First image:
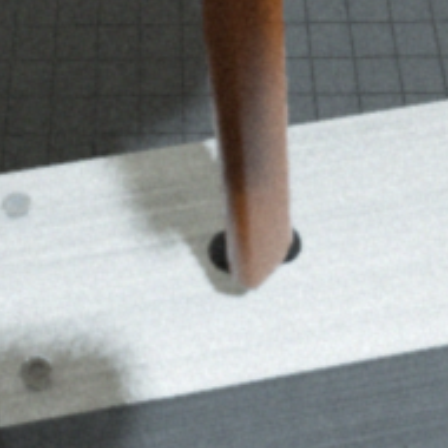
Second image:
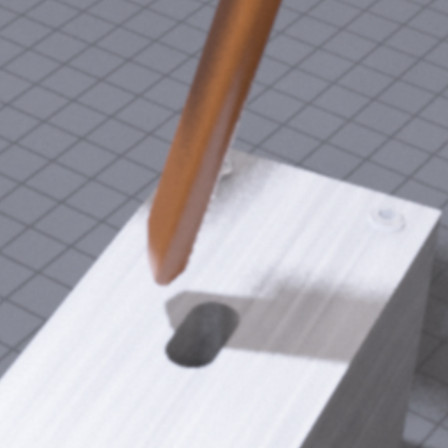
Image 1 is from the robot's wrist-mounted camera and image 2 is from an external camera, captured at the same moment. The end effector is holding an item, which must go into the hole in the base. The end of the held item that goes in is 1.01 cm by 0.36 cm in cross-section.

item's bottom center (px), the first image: (262, 273)
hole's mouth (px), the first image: (255, 247)
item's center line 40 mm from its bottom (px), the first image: (245, 46)
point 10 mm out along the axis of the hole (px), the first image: (259, 213)
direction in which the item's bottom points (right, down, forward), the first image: [0.11, 0.74, 0.66]
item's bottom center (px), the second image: (158, 268)
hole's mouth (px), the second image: (202, 334)
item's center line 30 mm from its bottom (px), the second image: (229, 61)
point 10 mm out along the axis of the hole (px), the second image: (207, 268)
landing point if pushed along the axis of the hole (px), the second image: (156, 313)
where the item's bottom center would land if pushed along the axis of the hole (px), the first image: (259, 294)

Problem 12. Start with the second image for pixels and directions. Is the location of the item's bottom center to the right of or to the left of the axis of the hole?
left

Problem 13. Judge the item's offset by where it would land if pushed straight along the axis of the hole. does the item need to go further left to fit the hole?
no

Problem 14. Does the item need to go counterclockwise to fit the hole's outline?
No

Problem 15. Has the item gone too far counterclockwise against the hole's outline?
Yes

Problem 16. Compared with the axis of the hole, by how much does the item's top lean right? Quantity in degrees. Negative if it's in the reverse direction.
12

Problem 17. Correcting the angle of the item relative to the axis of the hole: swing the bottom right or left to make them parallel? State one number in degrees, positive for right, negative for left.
12

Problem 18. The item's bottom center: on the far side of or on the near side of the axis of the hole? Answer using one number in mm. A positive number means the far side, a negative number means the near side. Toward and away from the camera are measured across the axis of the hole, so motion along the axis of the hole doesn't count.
3.4

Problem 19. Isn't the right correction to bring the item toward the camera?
Yes
